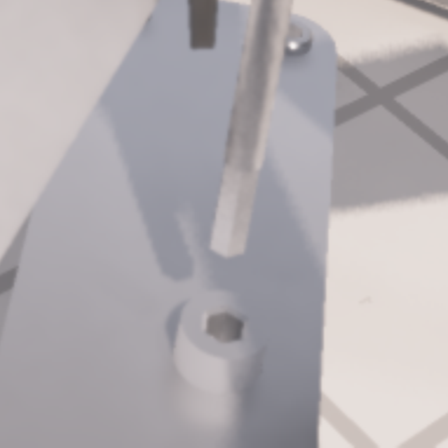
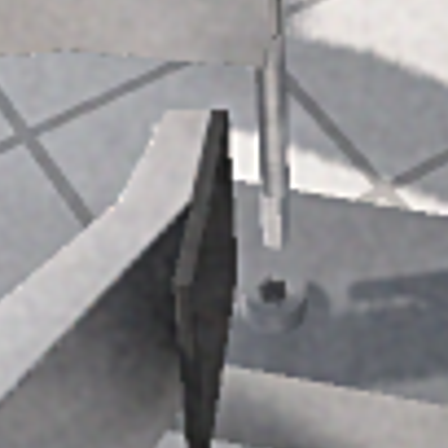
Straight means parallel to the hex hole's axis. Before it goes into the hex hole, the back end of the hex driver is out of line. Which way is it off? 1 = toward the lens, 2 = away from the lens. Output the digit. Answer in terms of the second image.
2
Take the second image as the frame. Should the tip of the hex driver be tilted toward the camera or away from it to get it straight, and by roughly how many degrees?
Away from the camera, 2°
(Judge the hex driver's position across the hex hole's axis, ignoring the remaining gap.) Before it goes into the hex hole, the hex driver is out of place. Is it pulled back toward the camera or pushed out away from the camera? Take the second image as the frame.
Pushed out
